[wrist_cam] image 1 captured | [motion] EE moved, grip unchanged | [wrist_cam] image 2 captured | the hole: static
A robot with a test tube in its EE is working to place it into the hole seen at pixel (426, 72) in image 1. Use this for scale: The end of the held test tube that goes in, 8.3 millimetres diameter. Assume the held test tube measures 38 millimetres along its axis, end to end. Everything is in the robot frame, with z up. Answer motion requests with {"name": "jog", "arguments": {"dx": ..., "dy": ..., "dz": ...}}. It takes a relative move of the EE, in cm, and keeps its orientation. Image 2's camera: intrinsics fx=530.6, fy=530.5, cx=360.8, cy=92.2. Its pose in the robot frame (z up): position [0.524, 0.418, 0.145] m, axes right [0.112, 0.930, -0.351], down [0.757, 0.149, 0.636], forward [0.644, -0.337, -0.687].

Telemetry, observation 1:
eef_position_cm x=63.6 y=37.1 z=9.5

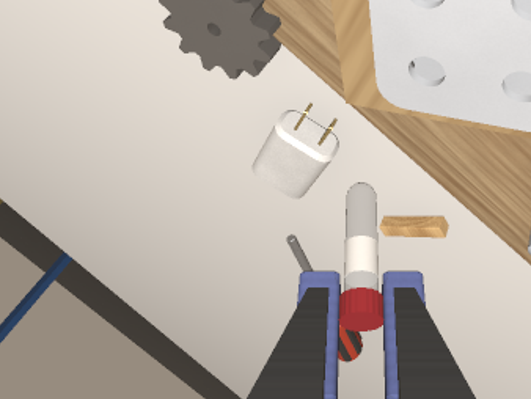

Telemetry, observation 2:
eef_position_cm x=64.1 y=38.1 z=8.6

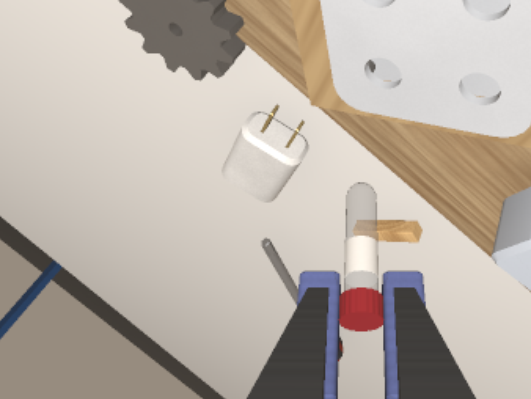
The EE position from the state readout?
x=64.1 y=38.1 z=8.6
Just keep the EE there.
{"name": "jog", "arguments": {"dx": 0.0, "dy": 0.0, "dz": 0.0}}
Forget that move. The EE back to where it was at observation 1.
{"name": "jog", "arguments": {"dx": -0.5, "dy": -1.0, "dz": 0.9}}
